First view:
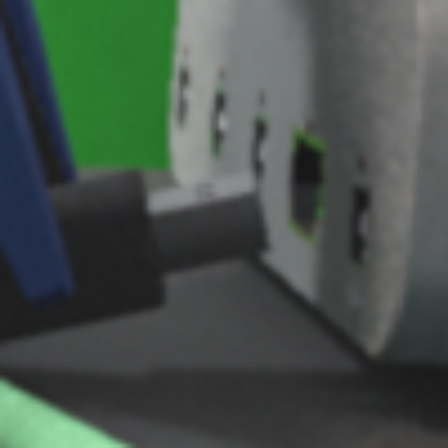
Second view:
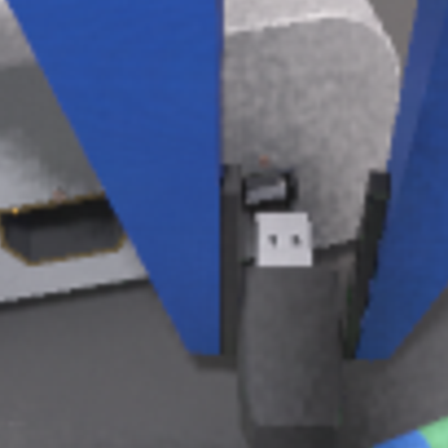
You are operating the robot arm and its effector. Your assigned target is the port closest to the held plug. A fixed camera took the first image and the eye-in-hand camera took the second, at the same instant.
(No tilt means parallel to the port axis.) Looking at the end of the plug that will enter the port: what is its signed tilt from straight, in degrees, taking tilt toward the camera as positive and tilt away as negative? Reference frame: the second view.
15.7°

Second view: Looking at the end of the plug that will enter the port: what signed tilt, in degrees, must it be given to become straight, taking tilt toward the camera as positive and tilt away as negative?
-15.7°

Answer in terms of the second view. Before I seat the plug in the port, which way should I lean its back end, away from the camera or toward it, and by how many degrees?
Toward the camera, by 15.7 degrees.

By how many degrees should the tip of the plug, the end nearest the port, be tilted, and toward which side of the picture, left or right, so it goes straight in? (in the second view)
10.8° to the left

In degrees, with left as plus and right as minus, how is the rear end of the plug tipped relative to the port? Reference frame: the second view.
+10.8°

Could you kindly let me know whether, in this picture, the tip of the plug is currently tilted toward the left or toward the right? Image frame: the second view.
The tip is tilted toward the right.
